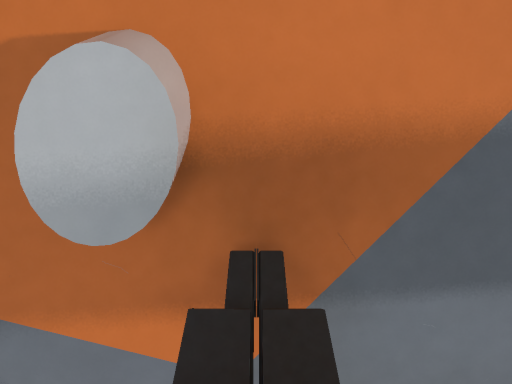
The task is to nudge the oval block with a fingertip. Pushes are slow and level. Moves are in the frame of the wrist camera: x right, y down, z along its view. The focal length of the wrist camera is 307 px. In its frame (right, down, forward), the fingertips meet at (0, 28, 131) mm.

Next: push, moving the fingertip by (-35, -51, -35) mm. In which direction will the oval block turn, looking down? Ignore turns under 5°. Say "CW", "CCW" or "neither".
CCW

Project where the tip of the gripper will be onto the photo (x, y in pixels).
(143, 118)

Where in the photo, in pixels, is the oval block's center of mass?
(109, 149)
